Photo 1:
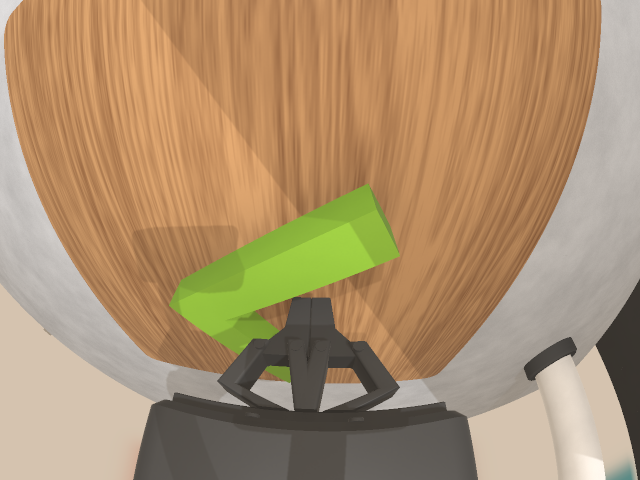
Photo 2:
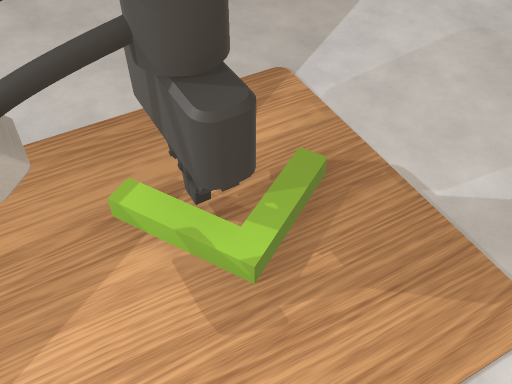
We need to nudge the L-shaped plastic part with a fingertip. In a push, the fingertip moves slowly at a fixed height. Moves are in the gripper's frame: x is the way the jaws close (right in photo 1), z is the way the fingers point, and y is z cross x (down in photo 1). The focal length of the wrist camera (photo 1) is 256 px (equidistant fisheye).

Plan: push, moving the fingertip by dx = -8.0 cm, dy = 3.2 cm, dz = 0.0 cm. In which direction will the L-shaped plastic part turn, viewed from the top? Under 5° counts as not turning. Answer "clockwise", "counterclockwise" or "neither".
neither

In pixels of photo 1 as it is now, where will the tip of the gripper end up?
(191, 327)

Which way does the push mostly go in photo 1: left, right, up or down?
left
